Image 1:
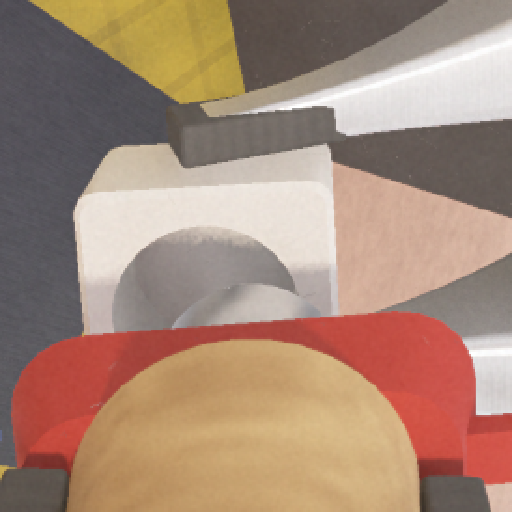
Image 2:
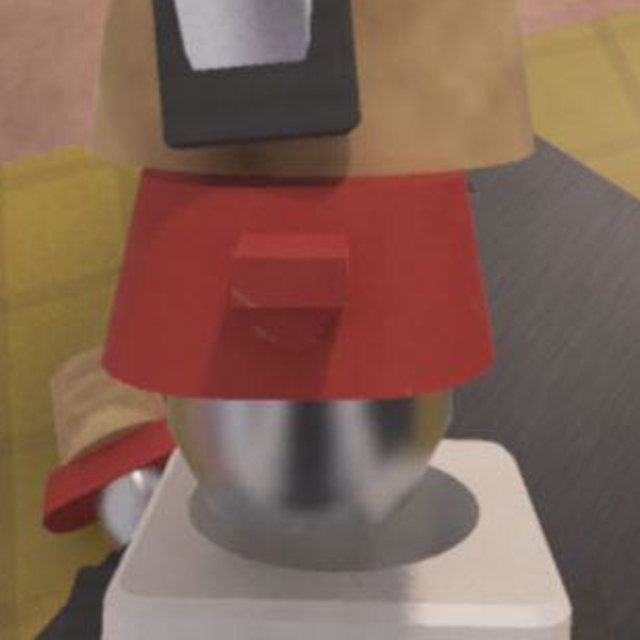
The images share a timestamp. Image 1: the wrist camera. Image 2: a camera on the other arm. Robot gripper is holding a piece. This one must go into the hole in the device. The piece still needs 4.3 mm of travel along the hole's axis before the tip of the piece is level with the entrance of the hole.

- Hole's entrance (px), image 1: (206, 314)
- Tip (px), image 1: (251, 342)
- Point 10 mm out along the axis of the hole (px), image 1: (198, 352)
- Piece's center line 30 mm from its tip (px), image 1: (246, 494)
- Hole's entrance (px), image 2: (334, 501)
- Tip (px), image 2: (310, 484)
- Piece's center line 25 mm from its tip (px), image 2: (313, 206)
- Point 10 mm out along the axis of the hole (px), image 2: (339, 396)
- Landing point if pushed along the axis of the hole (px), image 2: (308, 533)
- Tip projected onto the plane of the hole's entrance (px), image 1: (253, 326)
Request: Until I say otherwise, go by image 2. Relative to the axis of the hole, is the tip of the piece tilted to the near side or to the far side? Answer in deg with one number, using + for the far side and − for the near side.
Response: +2
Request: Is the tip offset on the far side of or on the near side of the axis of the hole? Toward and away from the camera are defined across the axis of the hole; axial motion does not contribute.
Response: Near side
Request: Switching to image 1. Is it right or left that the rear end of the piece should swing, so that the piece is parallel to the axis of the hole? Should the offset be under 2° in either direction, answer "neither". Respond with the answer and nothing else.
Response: Left
